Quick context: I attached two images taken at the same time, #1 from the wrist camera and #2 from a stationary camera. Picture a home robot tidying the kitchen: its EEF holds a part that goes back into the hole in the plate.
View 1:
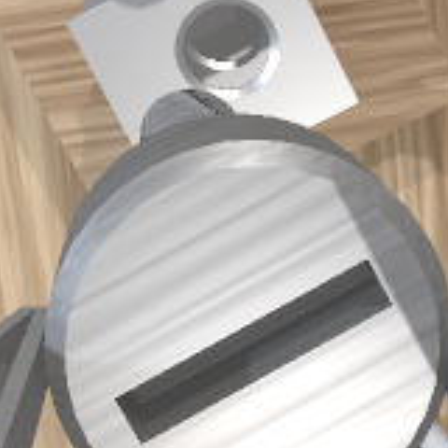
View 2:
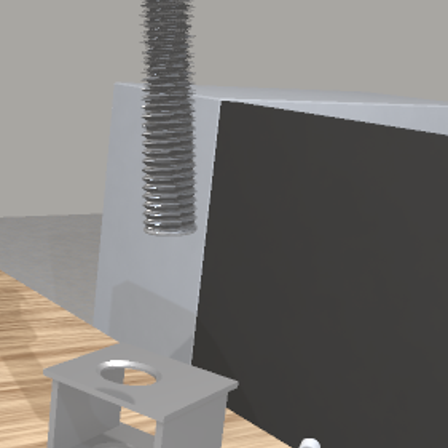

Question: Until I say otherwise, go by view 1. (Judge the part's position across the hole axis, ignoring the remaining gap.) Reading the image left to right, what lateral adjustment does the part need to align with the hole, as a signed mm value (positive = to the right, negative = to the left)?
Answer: +9 mm
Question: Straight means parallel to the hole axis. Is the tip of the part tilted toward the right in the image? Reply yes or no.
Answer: no
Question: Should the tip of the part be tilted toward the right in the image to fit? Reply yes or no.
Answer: yes
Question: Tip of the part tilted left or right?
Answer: Left
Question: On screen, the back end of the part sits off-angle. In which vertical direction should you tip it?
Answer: Down
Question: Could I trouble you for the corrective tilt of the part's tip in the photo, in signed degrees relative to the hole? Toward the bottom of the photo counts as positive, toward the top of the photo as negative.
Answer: -5°
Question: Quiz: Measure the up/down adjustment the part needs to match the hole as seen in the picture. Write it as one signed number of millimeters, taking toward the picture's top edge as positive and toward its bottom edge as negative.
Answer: +7 mm
